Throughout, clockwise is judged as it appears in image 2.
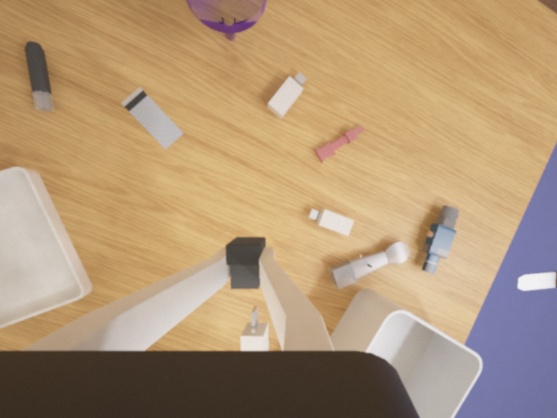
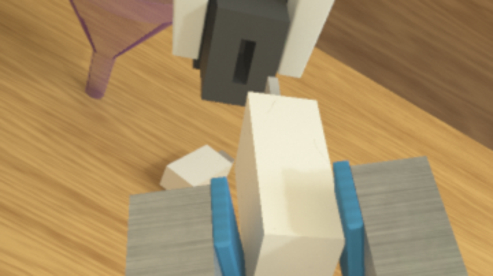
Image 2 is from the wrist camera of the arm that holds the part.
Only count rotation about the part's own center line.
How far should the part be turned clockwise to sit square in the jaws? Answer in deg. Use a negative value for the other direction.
-16.9
